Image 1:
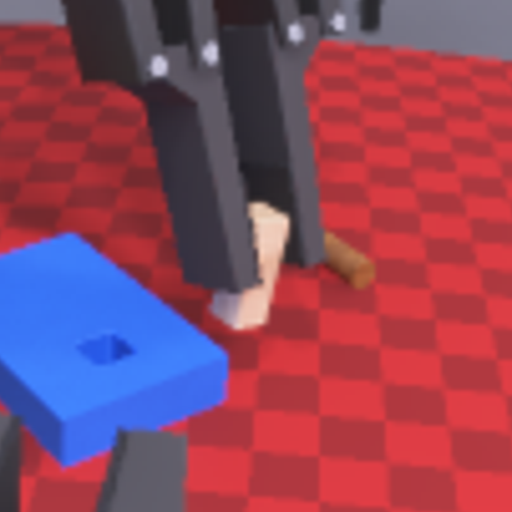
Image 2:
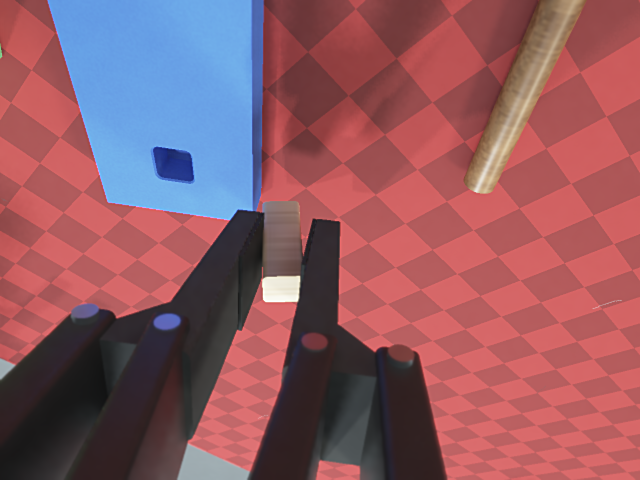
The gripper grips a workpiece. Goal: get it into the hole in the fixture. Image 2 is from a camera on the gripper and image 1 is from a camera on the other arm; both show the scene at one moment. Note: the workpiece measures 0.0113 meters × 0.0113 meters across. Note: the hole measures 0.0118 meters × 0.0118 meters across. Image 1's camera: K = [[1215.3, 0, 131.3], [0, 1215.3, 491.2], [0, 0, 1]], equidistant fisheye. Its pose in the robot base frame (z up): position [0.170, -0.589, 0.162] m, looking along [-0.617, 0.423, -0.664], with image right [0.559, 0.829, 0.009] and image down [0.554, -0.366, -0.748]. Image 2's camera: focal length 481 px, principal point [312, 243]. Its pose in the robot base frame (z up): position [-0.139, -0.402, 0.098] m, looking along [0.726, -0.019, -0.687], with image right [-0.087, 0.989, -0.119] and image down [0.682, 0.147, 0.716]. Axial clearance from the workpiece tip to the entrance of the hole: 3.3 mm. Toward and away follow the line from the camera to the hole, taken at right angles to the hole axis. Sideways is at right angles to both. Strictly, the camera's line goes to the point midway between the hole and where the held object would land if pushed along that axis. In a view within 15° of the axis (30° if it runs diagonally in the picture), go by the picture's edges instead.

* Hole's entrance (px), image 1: [105, 347]
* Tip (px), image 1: [237, 316]
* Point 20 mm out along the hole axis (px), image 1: [105, 281]
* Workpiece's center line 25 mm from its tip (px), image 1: [258, 230]
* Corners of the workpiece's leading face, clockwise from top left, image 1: [207, 309], [239, 303], [267, 323], [235, 329]
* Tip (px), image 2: [280, 214]
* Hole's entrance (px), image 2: [173, 165]
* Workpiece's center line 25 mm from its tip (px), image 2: [283, 276]
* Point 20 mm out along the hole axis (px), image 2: [150, 209]
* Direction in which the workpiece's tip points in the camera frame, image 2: [-0.07, -0.73, 0.68]
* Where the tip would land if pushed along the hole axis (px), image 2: [282, 207]
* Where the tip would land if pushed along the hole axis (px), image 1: [236, 326]
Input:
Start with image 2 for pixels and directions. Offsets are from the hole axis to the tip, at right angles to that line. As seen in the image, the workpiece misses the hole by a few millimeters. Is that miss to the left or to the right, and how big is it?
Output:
To the right, 35.8 mm
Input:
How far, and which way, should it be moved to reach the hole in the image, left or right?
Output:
35.8 mm left
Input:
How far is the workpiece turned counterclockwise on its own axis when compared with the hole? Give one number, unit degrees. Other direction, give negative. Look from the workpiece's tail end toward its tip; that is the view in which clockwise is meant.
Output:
+2
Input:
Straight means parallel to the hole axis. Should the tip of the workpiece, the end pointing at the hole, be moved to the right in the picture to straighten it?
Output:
Yes
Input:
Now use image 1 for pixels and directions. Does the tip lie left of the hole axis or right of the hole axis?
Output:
Right
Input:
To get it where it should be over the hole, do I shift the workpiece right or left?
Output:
left
